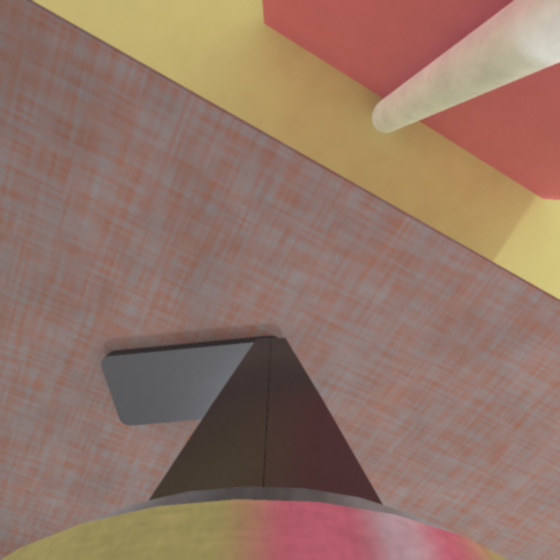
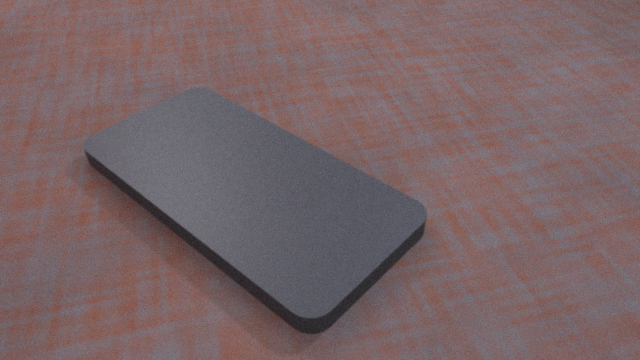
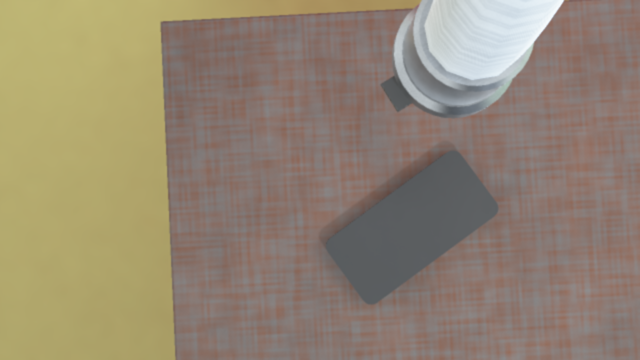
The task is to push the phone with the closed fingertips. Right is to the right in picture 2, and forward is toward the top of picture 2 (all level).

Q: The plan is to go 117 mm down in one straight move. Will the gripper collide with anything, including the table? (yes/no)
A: yes
